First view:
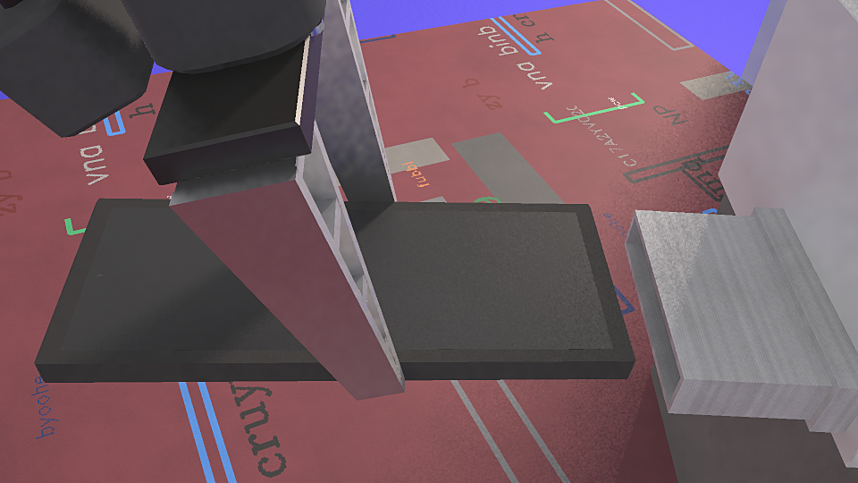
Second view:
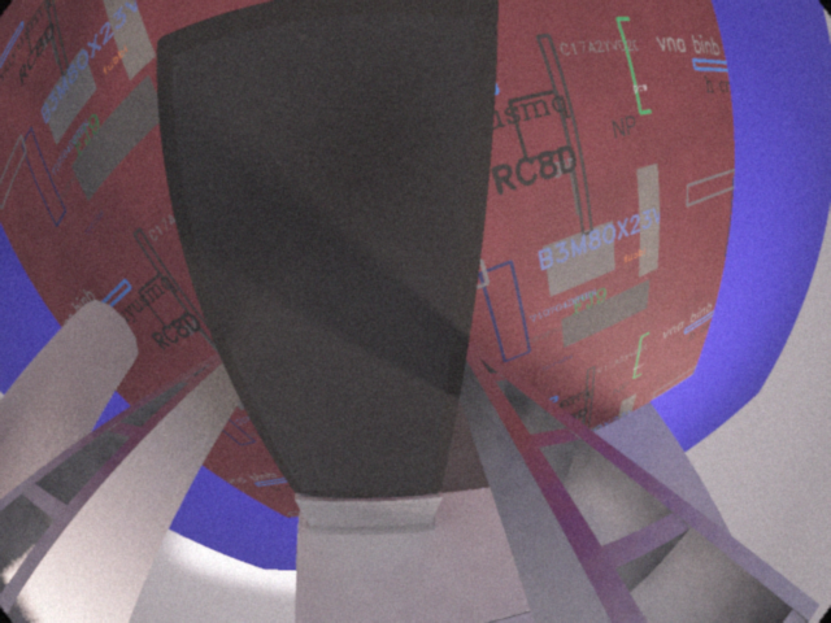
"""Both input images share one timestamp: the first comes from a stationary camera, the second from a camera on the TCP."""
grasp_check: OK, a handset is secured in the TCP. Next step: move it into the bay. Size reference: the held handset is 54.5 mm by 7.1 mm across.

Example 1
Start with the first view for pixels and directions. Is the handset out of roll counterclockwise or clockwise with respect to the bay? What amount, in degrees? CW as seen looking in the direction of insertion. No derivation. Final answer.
clockwise, 2.2°

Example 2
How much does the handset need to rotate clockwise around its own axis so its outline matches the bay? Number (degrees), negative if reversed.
-2.2

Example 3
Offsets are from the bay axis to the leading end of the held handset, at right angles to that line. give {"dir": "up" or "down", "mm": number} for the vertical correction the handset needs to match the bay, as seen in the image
{"dir": "down", "mm": 4}

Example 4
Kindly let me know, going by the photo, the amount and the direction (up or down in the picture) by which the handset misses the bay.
Up, 4 mm

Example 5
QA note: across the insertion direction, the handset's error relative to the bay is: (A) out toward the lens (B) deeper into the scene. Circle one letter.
A

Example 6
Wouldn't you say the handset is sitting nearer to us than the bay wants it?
Yes

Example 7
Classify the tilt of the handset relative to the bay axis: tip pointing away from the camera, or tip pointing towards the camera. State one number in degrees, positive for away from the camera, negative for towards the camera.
2.5

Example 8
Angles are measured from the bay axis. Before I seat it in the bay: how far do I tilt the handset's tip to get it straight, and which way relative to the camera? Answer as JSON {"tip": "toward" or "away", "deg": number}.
{"tip": "toward", "deg": 2.5}

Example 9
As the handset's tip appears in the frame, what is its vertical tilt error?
Tip tilted up
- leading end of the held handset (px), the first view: (608, 284)
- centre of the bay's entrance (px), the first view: (650, 302)
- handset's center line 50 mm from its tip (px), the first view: (417, 283)
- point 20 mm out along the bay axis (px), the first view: (576, 298)
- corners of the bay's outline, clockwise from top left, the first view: (634, 217), (680, 377), (668, 403), (626, 243)
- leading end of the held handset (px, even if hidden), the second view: (366, 488)
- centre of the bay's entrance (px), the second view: (368, 487)
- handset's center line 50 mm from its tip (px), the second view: (348, 406)
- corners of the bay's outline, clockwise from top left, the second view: (301, 475), (434, 473), (438, 494), (298, 496)
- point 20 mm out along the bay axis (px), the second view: (366, 465)
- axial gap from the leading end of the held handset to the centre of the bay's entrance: 13 mm
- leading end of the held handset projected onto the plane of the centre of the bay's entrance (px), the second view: (367, 500)
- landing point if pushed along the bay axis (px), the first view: (656, 286)

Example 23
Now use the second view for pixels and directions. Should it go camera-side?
No.

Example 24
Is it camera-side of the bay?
Yes.
